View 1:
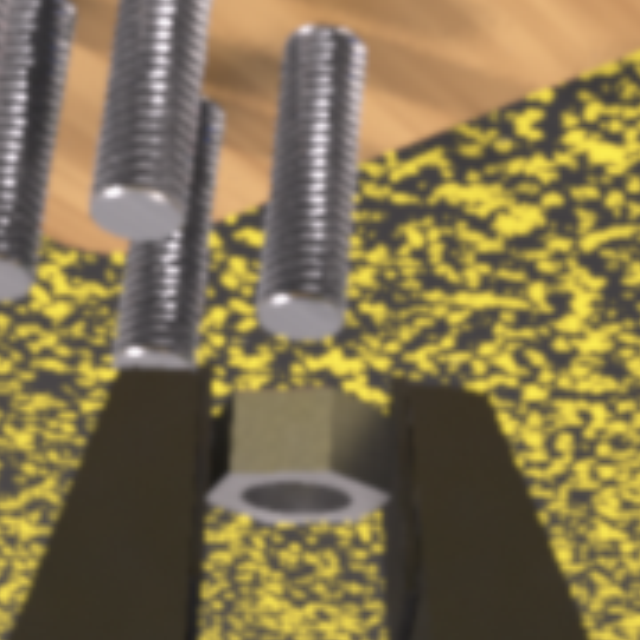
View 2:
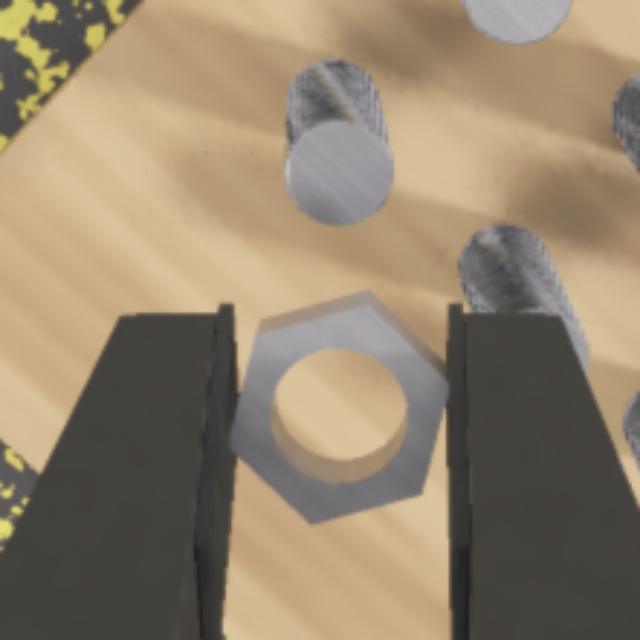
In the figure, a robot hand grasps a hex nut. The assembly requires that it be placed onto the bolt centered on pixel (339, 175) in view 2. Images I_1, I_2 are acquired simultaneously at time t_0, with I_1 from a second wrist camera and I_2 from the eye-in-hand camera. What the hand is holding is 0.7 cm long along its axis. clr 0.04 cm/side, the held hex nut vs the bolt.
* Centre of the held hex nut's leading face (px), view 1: (300, 415)
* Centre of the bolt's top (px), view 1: (300, 320)
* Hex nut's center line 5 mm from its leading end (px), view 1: (297, 476)
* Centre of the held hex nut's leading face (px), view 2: (341, 395)
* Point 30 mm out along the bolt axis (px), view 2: (349, 277)
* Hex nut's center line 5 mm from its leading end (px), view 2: (339, 410)
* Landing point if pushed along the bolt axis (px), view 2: (337, 335)
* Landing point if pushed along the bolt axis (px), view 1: (315, 252)
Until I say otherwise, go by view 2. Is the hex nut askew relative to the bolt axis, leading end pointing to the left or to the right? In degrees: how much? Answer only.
3 degrees right
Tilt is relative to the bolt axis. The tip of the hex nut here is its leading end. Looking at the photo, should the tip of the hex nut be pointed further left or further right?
It should be pointed further left.
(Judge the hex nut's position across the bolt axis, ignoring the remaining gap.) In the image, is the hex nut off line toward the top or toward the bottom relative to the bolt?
Toward the bottom
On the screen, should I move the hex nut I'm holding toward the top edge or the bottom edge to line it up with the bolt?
top
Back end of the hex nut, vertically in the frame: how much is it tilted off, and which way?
6°, up
